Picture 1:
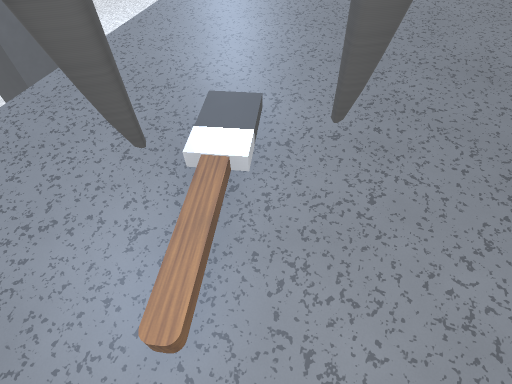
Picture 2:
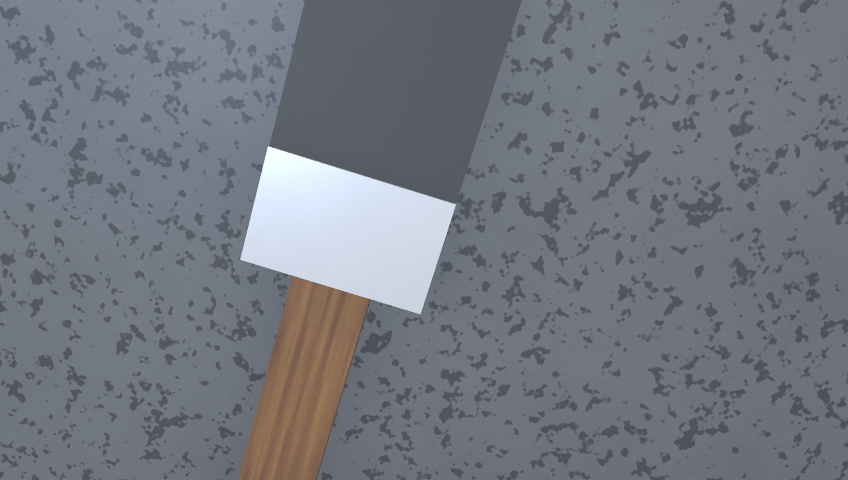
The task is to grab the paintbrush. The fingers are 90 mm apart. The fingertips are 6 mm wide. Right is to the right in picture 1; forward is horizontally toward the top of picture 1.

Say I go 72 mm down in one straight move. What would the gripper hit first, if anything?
The table
